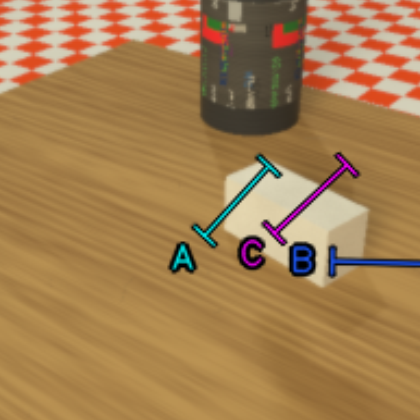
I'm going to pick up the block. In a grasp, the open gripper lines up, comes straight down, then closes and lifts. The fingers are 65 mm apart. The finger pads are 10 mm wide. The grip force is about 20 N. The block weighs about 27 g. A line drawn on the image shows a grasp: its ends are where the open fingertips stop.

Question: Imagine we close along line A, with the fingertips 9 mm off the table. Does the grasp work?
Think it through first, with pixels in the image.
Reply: Open fingertips: [204, 235] and [268, 166]
Way in: clear.
The fingers overlap it by 16 mm from their tips.
They meet a corner or a slope.
That's too steep for friction to hold.
Answer: No.
